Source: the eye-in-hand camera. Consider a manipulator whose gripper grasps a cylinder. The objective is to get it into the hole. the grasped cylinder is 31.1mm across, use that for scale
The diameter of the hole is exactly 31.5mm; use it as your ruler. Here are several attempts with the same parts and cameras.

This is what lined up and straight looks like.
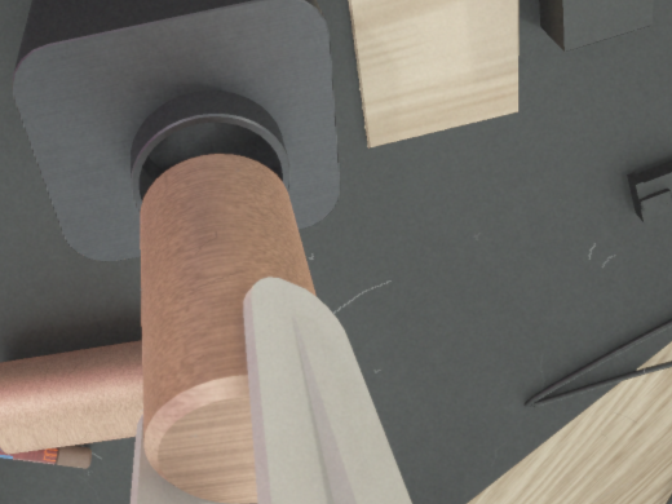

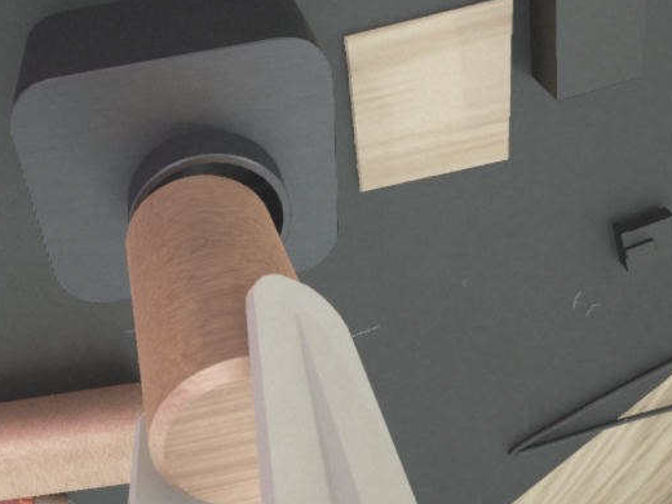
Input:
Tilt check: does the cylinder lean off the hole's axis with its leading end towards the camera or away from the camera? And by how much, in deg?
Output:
away, 4°
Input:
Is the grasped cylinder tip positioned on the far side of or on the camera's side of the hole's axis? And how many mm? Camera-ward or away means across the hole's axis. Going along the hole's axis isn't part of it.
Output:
far side, 1 mm

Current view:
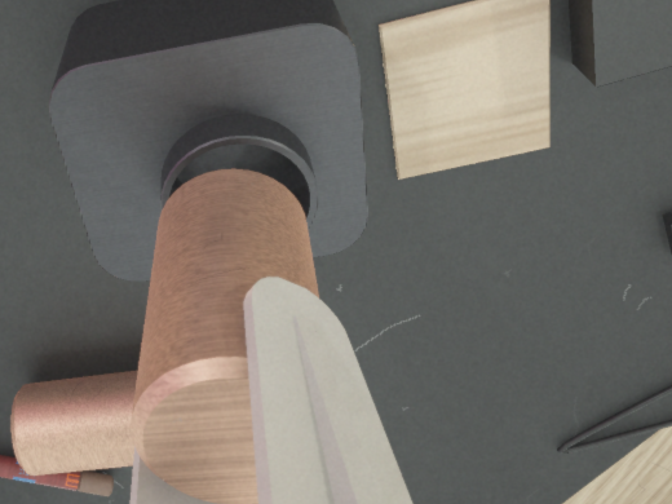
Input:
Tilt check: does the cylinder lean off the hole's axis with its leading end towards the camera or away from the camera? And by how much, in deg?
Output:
away, 4°
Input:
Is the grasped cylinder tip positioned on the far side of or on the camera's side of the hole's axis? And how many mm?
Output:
camera's side, 1 mm

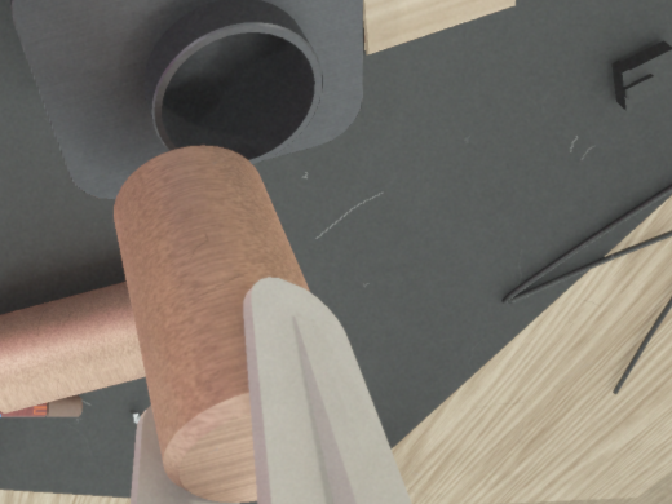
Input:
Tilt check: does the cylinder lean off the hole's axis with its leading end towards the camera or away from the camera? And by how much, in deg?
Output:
0°
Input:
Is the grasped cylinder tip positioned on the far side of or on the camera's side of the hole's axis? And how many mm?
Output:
far side, 12 mm

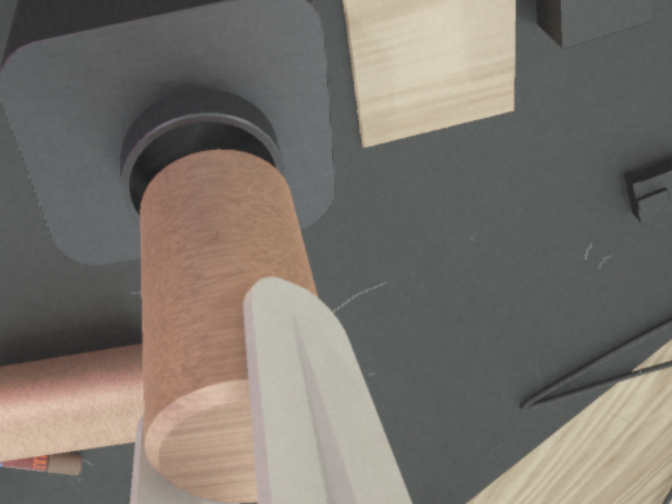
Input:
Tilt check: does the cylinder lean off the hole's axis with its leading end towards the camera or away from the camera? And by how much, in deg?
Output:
towards, 2°
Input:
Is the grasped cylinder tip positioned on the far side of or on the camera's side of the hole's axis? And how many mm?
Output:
far side, 1 mm

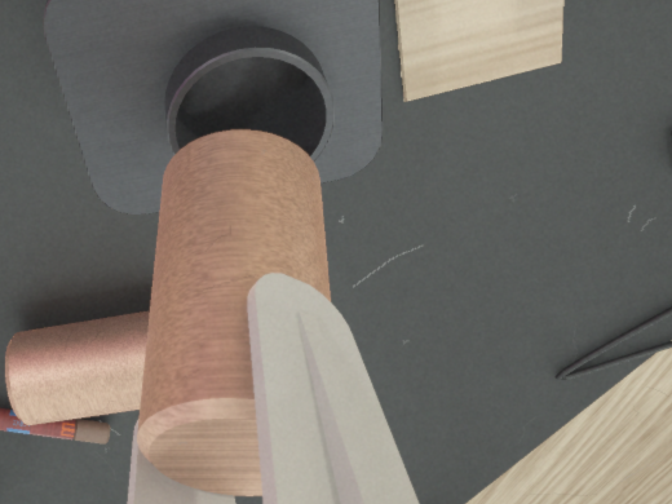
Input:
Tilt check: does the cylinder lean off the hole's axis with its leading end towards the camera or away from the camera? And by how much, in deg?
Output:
towards, 9°
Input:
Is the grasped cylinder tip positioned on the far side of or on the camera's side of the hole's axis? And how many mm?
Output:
far side, 5 mm

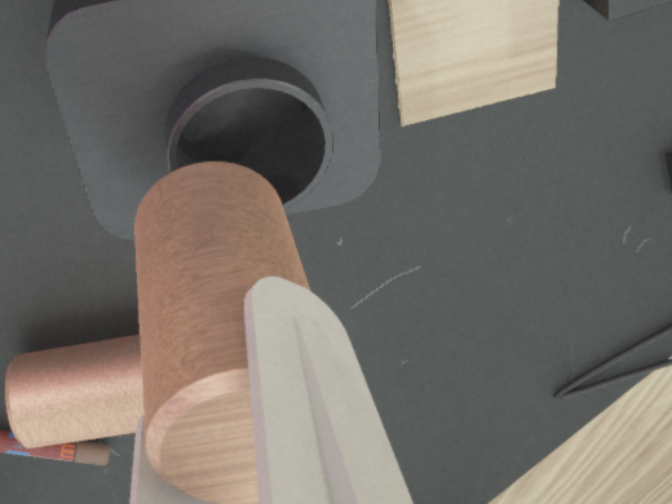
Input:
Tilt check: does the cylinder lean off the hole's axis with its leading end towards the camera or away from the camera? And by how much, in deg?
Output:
away, 2°
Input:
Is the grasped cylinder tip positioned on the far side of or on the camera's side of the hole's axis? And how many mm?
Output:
far side, 9 mm

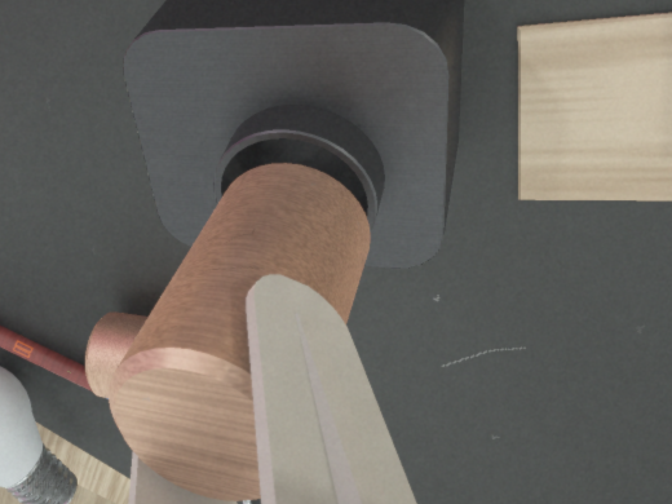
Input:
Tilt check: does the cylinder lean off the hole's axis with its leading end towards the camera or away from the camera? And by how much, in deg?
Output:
away, 6°
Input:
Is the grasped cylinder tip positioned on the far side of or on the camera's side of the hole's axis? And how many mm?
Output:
0 mm
